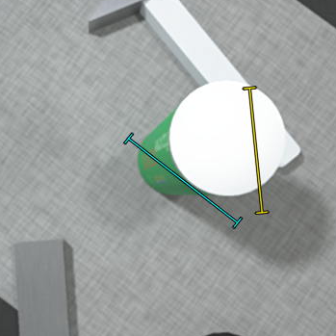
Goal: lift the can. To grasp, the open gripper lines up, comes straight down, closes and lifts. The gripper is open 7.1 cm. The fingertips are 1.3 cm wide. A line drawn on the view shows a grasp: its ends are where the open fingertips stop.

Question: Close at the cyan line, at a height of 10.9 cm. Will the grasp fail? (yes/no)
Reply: yes
